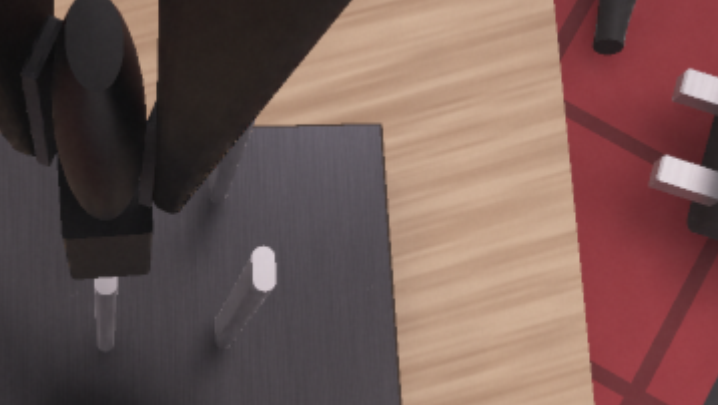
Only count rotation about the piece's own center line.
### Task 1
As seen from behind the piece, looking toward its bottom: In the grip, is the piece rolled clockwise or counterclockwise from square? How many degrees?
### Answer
Counterclockwise, 27 deg

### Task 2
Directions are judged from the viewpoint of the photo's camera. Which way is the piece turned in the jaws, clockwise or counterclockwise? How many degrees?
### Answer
Counterclockwise, 27 deg

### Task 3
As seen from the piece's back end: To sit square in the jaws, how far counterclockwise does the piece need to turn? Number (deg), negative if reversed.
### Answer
-27

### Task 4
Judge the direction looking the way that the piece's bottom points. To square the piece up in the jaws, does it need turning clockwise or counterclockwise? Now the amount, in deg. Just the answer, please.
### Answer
Clockwise, 27 deg
